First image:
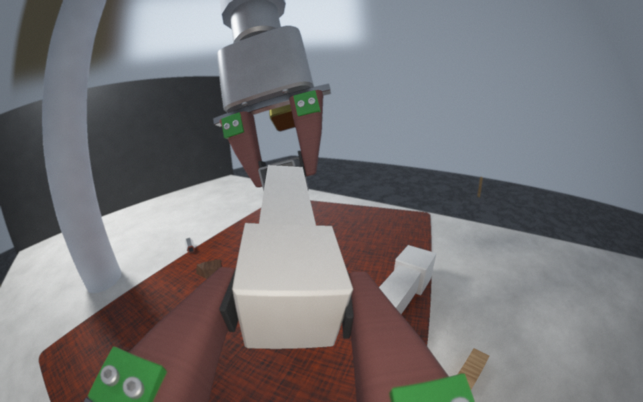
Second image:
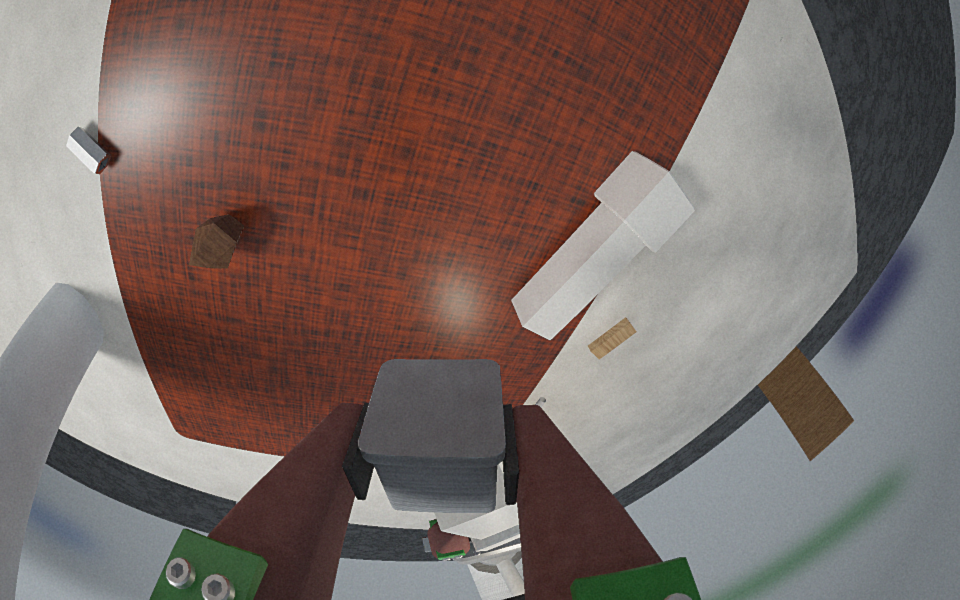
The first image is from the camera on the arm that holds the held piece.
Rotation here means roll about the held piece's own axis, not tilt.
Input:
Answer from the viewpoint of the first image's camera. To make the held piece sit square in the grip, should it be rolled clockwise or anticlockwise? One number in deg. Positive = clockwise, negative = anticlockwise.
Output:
-7

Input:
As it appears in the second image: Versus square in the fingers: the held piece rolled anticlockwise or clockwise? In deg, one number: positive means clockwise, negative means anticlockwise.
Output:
-7

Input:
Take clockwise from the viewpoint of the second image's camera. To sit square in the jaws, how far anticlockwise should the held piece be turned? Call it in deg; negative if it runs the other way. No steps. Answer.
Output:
-7

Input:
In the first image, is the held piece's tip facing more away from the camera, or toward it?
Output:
Away

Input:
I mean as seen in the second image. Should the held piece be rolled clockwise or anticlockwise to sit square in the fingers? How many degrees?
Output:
7° clockwise
